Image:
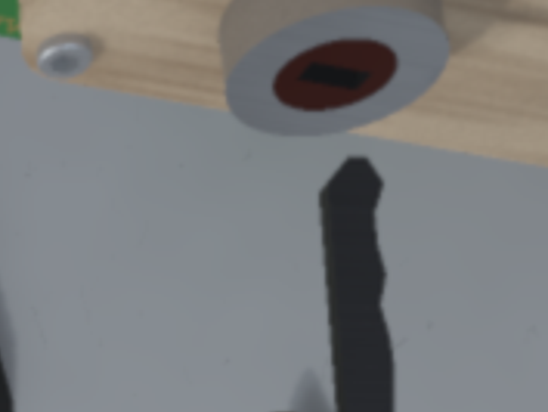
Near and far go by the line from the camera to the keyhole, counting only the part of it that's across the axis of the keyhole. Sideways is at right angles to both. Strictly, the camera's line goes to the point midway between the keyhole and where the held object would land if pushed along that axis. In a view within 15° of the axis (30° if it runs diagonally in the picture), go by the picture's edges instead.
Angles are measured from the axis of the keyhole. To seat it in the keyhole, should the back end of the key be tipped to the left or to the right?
right

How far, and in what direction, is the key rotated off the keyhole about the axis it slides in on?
14 degrees counterclockwise

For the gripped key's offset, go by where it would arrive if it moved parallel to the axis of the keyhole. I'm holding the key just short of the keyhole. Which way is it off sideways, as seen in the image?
Right.

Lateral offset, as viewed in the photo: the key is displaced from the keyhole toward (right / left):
Right

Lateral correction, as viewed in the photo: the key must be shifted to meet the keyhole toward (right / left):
Left

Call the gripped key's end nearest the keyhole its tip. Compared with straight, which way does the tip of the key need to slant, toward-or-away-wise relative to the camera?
Away from the camera
